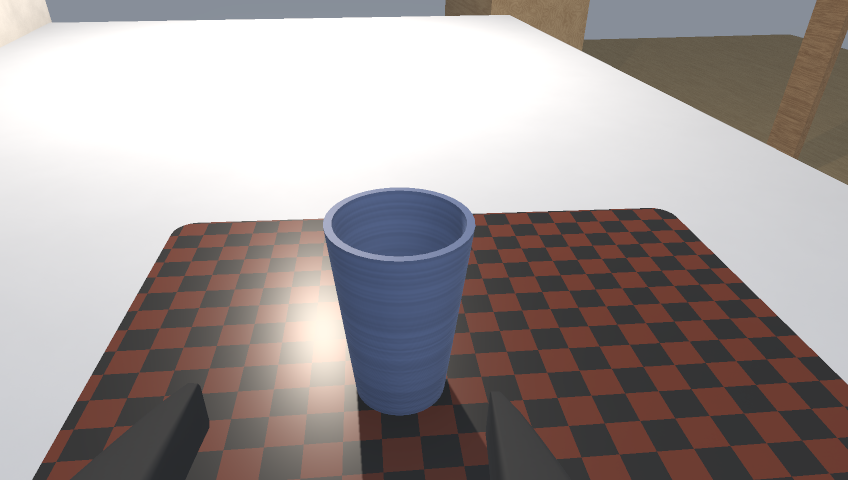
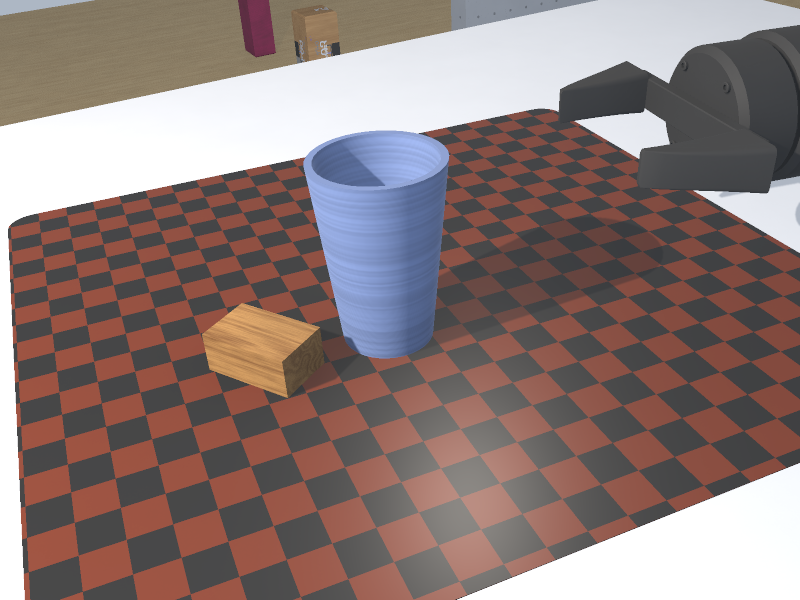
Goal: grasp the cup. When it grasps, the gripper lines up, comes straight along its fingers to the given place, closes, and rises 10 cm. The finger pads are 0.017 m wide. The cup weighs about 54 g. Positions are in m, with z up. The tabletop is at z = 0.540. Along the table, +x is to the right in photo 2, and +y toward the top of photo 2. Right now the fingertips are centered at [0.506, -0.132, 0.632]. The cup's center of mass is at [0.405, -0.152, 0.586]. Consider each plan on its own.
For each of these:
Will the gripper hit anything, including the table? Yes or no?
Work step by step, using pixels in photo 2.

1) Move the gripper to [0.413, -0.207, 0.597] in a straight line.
Path of the gripper's tip: [596, 135] to [398, 295]
Height above the table: 0.092 m to 0.057 m
After 0.083 m, a finger hits the cup at [441, 186].
Answer: Yes

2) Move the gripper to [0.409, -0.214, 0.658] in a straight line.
Path of the gripper's tip: [596, 135] to [380, 167]
Height above the table: 0.092 m to 0.118 m
Nothing is in the way.
Answer: No

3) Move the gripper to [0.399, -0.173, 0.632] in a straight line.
Path of the gripper's tip: [596, 135] to [362, 184]
Height above the table: 0.092 m to 0.092 m
After 0.080 m, a finger hits the cup at [411, 132].
Answer: Yes
